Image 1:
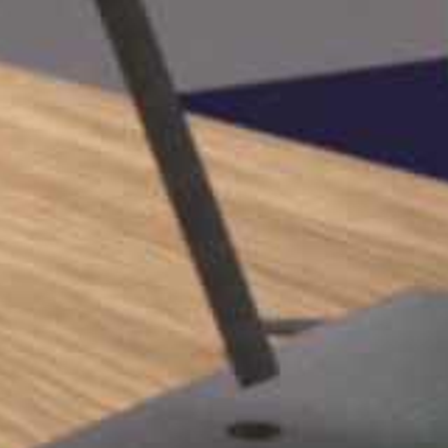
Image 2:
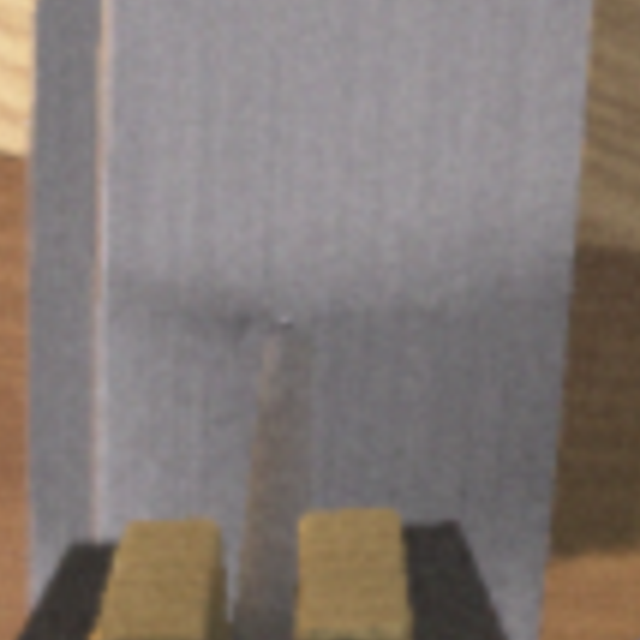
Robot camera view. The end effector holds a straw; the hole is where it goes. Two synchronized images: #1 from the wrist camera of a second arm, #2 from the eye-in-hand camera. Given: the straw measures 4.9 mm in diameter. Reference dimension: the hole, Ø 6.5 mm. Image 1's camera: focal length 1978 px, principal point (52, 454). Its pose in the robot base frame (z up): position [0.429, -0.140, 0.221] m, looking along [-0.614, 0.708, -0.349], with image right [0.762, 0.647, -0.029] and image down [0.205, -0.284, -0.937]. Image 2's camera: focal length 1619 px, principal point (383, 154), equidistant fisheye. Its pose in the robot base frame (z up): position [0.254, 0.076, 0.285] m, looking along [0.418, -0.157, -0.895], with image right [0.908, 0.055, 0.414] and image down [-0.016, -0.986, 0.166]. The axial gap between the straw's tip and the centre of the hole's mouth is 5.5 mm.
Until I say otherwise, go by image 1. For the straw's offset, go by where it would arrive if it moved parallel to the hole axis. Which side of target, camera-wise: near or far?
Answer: Far.

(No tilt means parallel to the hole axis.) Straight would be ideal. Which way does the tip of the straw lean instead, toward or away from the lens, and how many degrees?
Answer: Toward the lens, 10.2°

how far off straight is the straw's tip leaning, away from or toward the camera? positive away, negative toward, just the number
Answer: -10.2°

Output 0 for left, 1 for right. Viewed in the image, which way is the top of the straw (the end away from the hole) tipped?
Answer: 0
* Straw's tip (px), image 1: (260, 380)
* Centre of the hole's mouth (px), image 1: (254, 430)
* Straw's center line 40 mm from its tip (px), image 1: (133, 41)
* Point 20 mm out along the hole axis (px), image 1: (255, 257)
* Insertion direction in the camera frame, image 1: [0.03, 0.94, 0.35]
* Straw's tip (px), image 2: (290, 353)
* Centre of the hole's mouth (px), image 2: (270, 351)
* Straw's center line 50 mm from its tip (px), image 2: (271, 616)
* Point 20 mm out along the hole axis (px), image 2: (353, 415)
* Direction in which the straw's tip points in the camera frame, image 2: [-0.03, -0.22, 0.97]
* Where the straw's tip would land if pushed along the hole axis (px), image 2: (269, 337)
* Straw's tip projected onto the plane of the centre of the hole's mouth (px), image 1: (260, 426)
